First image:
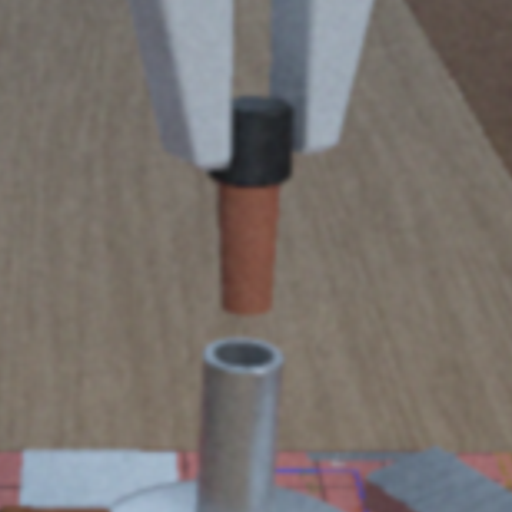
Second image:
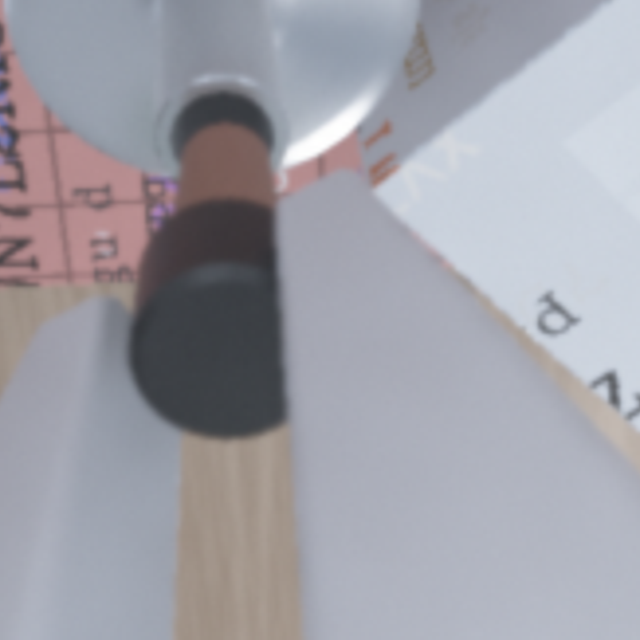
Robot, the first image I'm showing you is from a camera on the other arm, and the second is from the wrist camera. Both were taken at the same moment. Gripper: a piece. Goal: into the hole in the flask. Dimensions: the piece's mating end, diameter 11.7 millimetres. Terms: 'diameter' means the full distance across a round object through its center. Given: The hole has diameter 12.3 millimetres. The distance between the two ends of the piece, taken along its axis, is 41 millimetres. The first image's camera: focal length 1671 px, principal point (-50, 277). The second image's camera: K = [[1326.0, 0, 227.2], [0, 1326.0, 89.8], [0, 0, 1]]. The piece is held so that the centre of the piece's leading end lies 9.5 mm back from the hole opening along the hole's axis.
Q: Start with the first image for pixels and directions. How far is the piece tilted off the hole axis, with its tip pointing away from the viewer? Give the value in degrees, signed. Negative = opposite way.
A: -5.8

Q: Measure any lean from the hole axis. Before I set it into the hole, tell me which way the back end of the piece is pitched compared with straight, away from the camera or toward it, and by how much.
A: Away from the camera by 5.8°

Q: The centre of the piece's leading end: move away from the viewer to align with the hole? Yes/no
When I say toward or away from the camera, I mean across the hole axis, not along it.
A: no

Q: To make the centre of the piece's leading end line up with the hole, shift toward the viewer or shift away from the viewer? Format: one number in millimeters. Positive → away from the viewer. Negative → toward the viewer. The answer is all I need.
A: -1.5
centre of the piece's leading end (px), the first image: (246, 307)
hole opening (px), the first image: (243, 354)
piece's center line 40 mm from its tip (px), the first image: (250, 108)
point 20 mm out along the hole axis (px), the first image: (248, 261)
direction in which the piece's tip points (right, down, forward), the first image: [0.03, 0.96, 0.28]
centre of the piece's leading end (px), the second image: (225, 166)
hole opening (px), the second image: (222, 138)
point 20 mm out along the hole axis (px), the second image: (228, 227)
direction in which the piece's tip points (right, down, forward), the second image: [-0.01, -0.33, 0.95]
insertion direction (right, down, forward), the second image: [-0.03, -0.42, 0.91]
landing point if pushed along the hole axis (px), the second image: (223, 127)
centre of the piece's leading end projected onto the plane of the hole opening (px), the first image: (243, 351)
